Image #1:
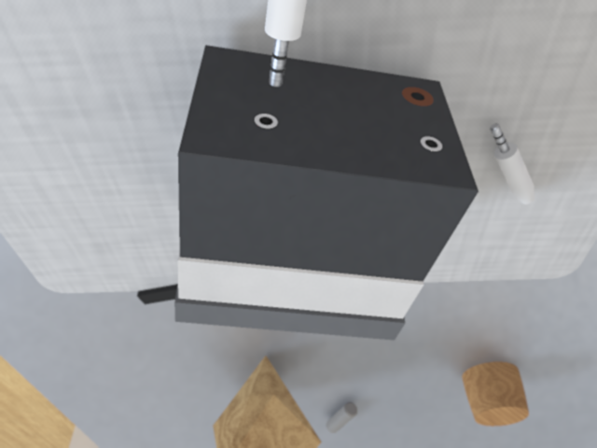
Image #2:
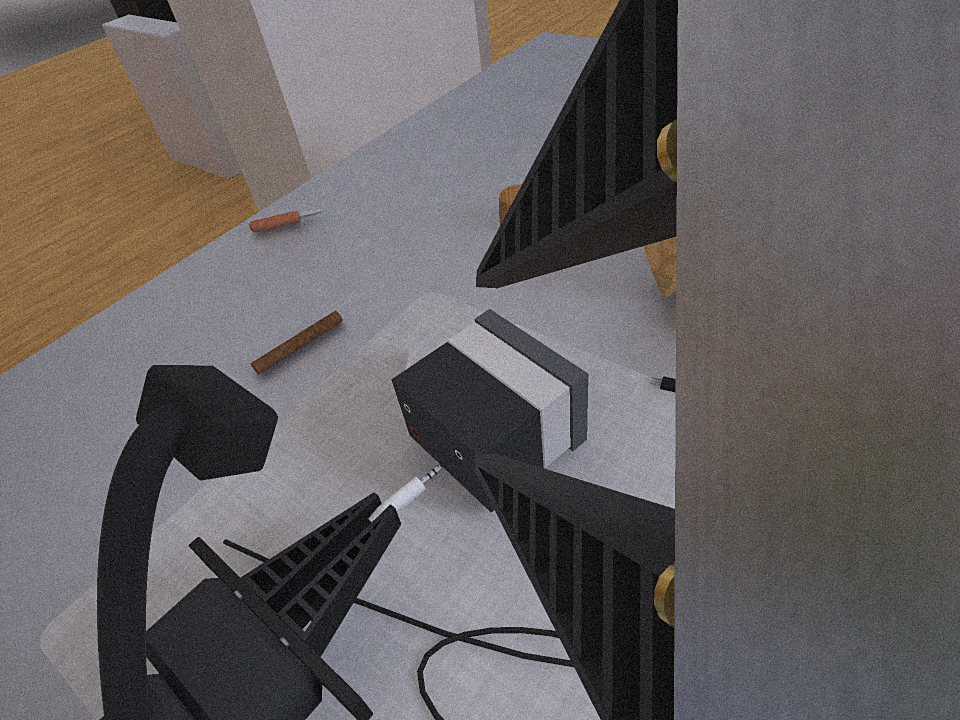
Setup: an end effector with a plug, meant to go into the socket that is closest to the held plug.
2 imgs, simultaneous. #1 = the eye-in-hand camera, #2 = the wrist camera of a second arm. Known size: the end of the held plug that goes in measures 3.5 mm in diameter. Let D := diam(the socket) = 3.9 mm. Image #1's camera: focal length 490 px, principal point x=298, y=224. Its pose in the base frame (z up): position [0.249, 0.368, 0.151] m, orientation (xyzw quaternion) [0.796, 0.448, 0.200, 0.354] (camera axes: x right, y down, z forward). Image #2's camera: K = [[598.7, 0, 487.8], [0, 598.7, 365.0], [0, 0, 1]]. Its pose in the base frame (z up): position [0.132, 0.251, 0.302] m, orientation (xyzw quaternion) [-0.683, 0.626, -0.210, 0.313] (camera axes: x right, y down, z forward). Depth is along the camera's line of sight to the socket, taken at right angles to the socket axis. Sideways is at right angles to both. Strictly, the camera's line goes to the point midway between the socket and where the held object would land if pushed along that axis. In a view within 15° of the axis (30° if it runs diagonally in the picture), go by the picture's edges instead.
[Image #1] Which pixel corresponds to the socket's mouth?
x=266, y=121
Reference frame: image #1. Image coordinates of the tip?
x=275, y=84
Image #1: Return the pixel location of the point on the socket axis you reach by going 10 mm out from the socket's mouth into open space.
x=270, y=89
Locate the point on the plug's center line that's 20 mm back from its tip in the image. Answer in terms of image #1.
x=286, y=6
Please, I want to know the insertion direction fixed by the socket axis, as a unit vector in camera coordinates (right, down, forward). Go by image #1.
[-0.17, 0.66, 0.73]
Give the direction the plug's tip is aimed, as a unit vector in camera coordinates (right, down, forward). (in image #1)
[-0.16, 0.68, 0.71]
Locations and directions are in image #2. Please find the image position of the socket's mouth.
x=458, y=454
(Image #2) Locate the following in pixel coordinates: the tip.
x=441, y=466
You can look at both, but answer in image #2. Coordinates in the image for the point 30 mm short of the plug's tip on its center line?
x=396, y=503
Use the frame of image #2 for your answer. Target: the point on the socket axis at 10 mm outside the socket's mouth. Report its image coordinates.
x=444, y=465
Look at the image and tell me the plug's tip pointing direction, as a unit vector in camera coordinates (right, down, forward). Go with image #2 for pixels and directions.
[0.73, -0.56, 0.39]
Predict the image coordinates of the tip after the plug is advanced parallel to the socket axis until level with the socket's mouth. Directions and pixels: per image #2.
x=457, y=453
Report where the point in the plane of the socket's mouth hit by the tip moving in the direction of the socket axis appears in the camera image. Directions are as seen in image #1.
x=269, y=121
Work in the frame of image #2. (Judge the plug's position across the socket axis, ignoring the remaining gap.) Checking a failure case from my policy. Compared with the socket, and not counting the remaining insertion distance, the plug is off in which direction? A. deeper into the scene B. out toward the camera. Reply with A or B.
A
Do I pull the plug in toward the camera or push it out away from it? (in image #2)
Pull it in toward the camera, 0.8 mm.
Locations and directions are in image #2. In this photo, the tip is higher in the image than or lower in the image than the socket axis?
Higher
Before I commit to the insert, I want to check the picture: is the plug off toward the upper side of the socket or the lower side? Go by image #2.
It's off toward the upper side in the picture.
